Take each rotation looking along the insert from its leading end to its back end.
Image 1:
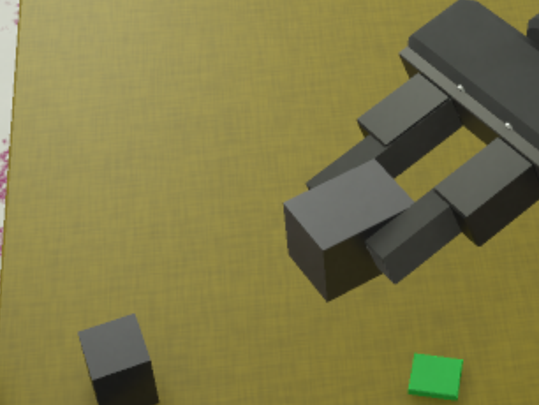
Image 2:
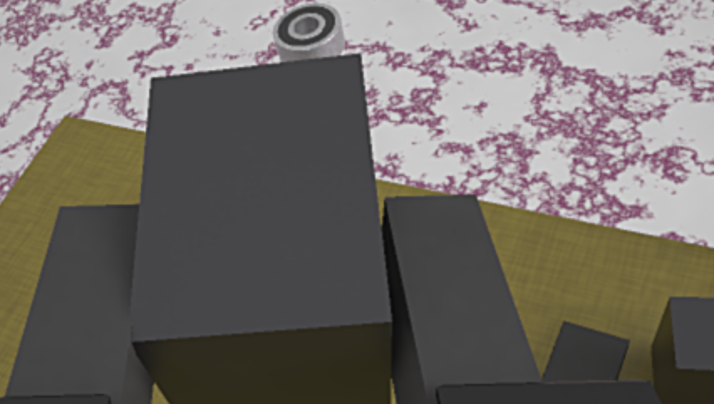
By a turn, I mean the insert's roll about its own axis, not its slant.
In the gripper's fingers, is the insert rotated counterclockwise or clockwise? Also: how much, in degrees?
7° clockwise
